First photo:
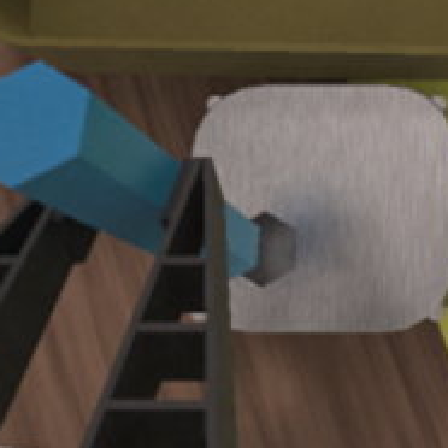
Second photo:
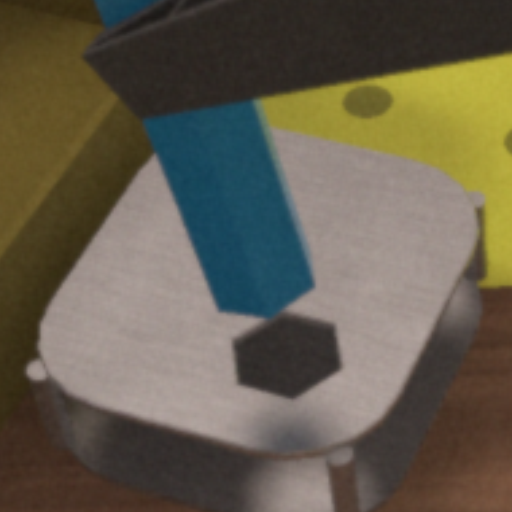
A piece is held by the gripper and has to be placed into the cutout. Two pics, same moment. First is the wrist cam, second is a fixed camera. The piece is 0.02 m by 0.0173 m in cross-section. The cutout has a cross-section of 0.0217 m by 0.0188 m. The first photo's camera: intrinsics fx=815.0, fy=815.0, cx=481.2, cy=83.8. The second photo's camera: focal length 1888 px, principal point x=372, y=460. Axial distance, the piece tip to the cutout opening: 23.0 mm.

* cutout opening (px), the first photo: x=262, y=248
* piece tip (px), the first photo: x=224, y=247
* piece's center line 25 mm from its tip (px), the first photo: x=192, y=226
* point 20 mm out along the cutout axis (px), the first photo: x=242, y=247
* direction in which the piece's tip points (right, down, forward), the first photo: [0.01, 0.37, 0.93]
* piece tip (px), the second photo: x=264, y=280
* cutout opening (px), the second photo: x=286, y=353
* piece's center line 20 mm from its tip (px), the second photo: x=232, y=192
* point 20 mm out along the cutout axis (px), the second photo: x=274, y=277
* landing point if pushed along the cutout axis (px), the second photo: x=279, y=367
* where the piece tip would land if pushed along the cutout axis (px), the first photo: x=249, y=249
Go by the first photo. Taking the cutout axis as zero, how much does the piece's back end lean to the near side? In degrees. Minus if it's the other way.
-1
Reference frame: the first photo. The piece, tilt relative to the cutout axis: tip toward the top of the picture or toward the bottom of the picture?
down
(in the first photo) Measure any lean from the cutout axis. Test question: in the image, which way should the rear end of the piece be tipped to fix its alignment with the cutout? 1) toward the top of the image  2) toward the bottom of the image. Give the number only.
2
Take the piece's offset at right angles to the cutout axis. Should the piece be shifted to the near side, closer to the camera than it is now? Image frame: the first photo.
Yes
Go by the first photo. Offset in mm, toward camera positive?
-4 mm
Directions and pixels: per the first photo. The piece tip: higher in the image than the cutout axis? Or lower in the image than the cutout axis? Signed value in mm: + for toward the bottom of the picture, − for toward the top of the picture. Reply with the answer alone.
0
